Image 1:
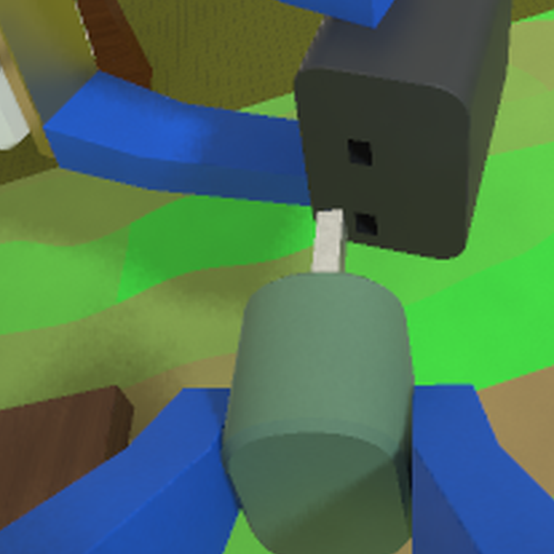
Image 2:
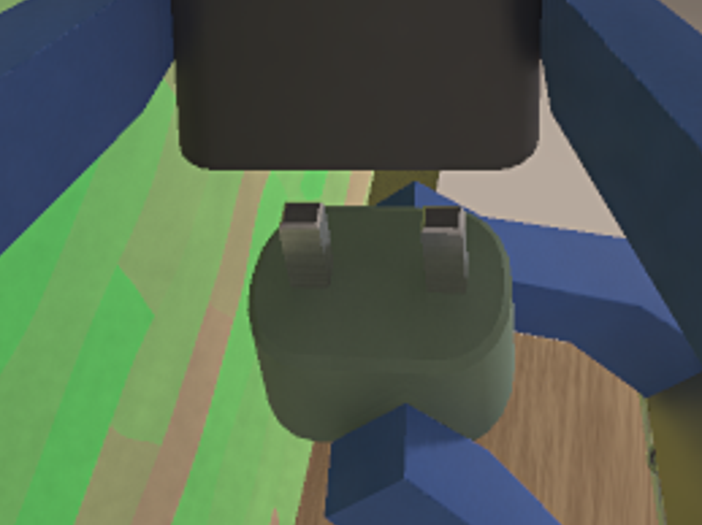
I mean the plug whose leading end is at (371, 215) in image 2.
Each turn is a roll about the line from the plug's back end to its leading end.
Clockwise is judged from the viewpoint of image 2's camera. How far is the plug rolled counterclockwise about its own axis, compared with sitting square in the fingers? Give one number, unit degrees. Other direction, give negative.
-4
